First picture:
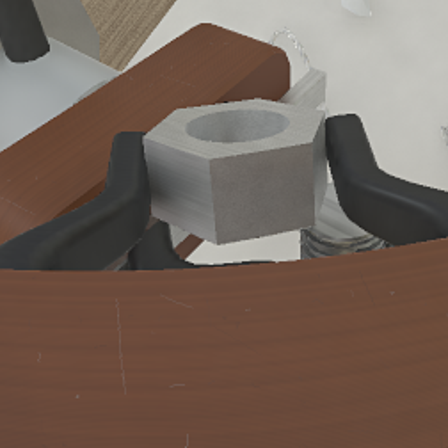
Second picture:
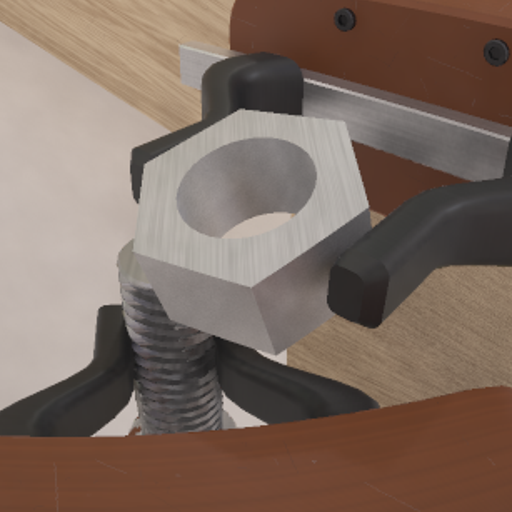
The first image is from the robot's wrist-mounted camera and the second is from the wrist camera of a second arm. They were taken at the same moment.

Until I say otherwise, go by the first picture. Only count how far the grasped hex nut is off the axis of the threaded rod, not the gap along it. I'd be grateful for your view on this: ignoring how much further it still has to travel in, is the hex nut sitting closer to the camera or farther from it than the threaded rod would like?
closer
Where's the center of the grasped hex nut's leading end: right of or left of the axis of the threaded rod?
left
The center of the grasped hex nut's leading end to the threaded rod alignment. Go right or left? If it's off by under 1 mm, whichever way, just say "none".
right
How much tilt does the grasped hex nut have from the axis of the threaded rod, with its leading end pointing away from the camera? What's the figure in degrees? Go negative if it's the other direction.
-19
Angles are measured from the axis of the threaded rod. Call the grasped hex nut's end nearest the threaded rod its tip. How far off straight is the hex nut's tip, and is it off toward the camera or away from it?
19°, toward the camera
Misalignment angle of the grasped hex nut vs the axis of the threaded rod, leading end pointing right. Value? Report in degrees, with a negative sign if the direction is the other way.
1
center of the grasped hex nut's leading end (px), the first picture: (243, 202)
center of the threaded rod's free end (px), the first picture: (344, 208)
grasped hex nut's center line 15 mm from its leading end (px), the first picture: (237, 134)
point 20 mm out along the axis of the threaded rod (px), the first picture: (347, 137)
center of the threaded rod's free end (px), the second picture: (167, 255)
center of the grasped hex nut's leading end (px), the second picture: (268, 259)
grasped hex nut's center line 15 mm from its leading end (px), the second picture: (248, 193)
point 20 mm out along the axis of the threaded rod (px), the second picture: (160, 160)
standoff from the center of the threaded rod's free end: 8 mm
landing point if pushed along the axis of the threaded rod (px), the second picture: (267, 297)
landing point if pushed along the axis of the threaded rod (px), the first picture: (245, 230)
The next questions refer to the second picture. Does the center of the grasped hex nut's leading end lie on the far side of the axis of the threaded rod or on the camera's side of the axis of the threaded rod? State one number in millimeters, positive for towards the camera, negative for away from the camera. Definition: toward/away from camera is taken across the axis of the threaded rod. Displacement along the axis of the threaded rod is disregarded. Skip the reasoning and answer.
13
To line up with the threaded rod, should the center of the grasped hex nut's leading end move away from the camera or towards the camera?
away
